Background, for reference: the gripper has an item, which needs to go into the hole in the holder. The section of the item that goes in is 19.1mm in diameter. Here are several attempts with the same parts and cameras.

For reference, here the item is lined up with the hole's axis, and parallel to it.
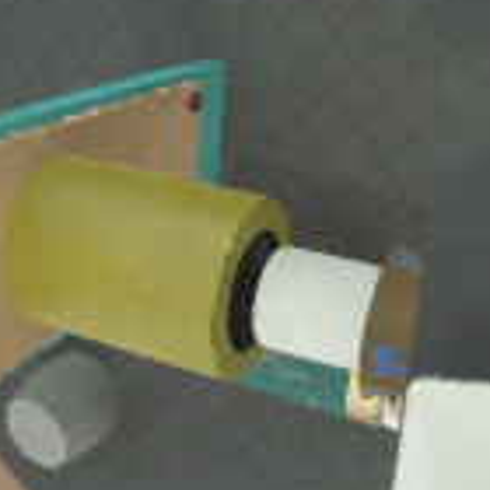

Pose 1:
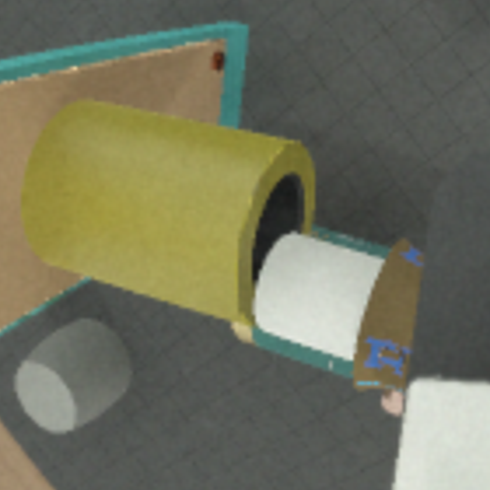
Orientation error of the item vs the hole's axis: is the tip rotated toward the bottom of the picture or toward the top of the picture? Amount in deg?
up, 3°
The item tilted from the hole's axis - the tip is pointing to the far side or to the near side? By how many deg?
far side, 1°
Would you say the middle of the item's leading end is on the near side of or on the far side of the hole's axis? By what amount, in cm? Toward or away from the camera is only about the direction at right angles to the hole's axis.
far side, 0.17 cm
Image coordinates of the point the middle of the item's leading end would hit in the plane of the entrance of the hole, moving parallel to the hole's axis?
[271, 279]

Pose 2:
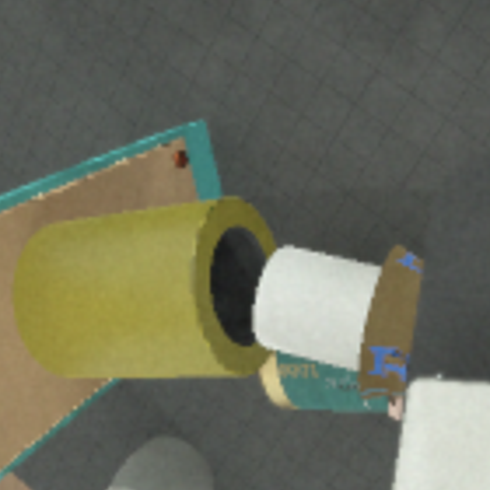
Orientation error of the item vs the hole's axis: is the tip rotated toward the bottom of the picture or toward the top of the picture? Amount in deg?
up, 17°
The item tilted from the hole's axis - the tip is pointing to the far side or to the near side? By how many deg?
near side, 8°
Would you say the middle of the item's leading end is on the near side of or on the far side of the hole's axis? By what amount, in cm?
near side, 0.53 cm
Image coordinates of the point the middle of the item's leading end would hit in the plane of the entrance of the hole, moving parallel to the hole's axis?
[229, 299]

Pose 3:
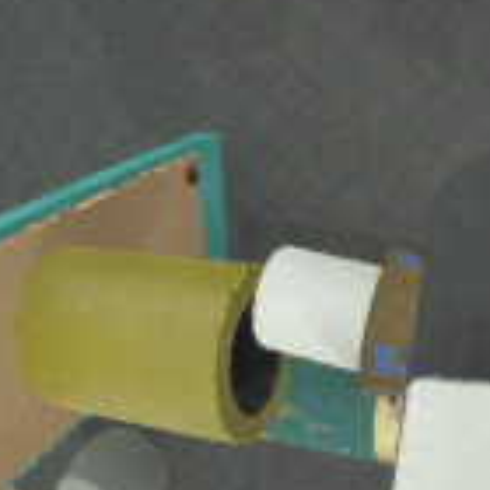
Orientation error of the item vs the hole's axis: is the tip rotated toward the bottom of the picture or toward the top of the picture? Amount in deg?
up, 7°
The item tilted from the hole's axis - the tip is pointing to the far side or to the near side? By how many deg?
near side, 5°
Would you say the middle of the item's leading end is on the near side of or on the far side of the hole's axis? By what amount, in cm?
near side, 0.60 cm
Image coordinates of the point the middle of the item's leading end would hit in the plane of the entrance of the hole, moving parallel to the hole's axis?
[251, 293]

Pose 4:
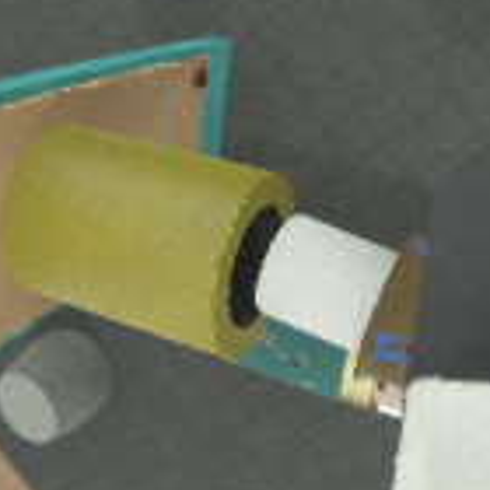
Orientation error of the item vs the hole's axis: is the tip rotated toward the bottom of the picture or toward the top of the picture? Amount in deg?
up, 7°
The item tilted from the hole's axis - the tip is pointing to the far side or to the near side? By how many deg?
near side, 3°
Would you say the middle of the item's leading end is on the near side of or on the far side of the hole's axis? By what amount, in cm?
near side, 0.09 cm
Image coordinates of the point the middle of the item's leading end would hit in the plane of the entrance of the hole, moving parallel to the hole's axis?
[258, 256]

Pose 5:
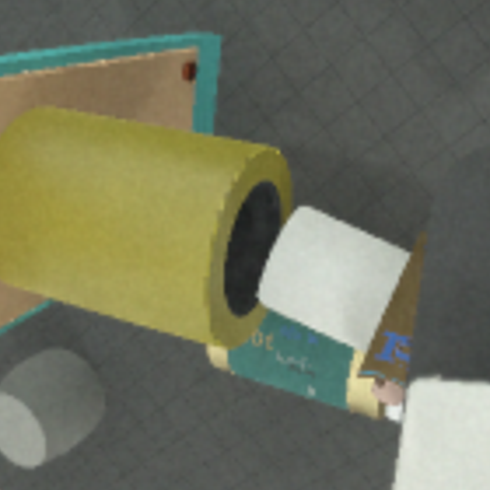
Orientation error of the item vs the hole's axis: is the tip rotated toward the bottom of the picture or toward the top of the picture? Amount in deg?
up, 12°
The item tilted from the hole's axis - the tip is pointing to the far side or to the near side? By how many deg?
near side, 9°
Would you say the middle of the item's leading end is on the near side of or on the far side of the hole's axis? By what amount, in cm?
far side, 0.68 cm
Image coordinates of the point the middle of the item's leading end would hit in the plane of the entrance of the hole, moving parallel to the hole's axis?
[268, 250]

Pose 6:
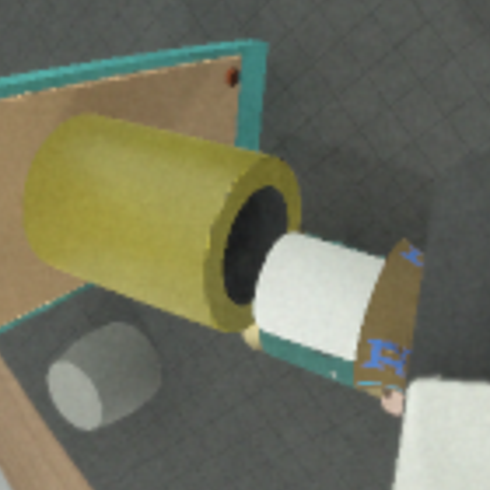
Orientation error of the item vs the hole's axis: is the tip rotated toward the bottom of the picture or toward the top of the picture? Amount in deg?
up, 1°
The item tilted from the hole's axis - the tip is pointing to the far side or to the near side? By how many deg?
near side, 6°
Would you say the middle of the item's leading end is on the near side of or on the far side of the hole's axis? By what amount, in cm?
near side, 0.26 cm
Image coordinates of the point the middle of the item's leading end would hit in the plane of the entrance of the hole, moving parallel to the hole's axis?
[243, 270]

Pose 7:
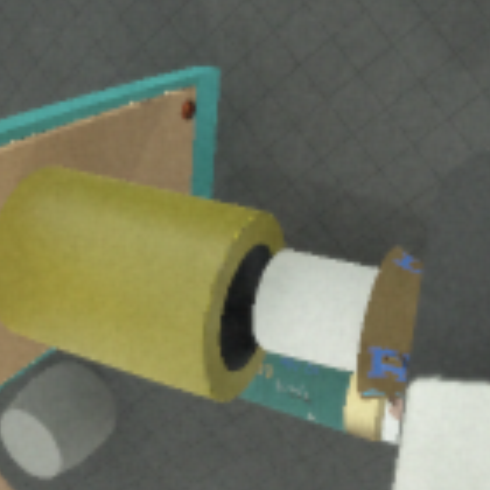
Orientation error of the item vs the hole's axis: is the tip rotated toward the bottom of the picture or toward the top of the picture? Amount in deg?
down, 1°
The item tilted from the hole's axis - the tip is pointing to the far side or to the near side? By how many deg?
far side, 1°
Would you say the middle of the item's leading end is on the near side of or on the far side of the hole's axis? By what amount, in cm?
far side, 0.54 cm
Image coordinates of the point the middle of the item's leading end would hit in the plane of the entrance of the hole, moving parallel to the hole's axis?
[262, 296]
